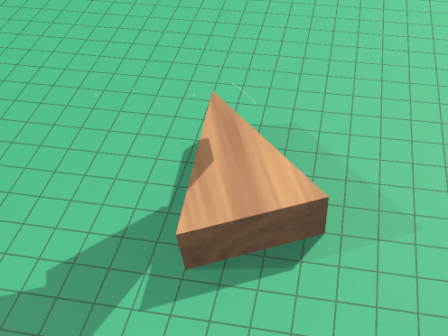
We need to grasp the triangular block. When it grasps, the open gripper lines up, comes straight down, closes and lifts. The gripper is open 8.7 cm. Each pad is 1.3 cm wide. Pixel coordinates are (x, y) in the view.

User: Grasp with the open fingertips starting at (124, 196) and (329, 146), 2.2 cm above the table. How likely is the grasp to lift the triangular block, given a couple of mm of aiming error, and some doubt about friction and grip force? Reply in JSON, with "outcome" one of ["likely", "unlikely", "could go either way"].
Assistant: {"outcome": "likely"}
